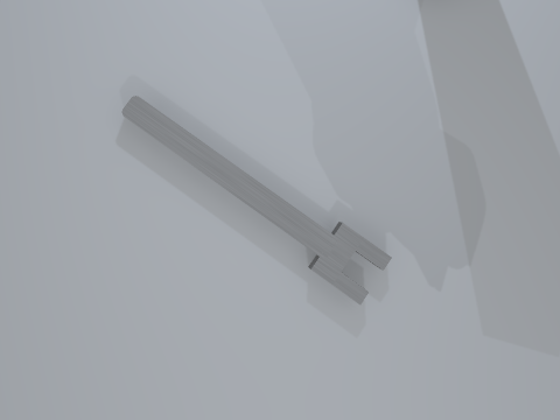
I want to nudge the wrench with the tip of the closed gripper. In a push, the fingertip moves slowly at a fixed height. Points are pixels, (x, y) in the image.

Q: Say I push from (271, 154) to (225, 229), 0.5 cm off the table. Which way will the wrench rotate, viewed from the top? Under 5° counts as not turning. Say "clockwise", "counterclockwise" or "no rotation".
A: counterclockwise

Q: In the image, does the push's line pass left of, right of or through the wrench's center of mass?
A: Left of it

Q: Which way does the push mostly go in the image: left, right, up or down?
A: down
